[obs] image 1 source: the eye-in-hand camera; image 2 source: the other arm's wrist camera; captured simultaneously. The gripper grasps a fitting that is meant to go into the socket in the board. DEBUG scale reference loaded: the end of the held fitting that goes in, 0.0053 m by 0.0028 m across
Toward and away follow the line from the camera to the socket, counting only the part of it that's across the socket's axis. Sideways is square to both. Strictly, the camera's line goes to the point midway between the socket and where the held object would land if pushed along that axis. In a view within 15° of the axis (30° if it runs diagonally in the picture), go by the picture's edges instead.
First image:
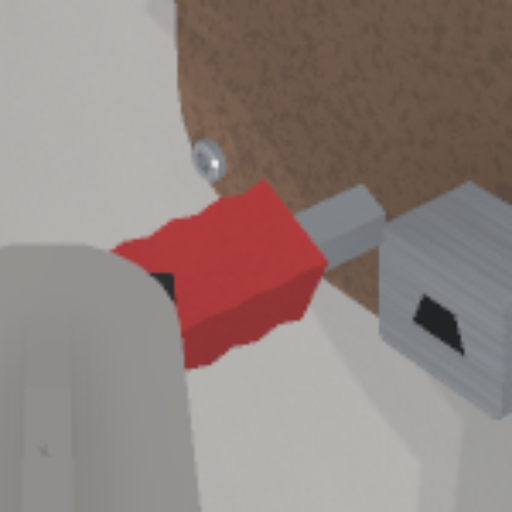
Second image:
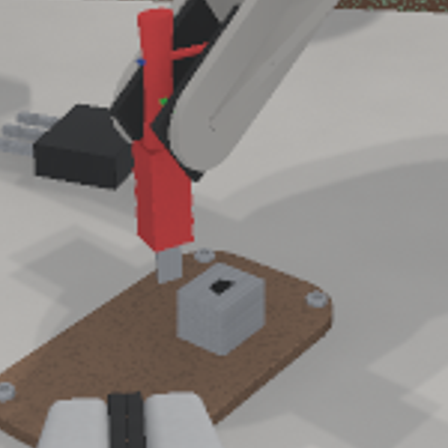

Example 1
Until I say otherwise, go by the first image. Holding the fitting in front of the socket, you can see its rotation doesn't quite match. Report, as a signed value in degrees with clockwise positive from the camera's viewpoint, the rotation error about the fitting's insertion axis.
+24 degrees

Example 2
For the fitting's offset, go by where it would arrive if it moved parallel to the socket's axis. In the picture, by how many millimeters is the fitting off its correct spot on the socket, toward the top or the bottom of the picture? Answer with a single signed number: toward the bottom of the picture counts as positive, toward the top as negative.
-10.3 mm

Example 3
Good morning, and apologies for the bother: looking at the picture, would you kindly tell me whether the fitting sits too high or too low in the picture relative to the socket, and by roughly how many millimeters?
Too high, by 10.3 mm
